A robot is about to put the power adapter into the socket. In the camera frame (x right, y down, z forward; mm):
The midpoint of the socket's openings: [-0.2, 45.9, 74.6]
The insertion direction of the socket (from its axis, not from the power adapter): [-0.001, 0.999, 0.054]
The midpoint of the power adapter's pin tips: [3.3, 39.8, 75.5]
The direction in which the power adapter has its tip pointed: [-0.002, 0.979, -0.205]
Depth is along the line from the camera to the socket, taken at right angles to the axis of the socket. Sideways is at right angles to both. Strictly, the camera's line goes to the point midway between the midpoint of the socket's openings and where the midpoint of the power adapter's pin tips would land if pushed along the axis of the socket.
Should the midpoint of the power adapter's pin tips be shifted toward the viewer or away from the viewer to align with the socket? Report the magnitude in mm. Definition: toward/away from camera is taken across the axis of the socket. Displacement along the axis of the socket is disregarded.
toward, 1.3 mm

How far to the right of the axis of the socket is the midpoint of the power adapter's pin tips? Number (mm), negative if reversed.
3.5

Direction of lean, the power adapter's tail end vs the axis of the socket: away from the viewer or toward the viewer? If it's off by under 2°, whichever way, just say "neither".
away
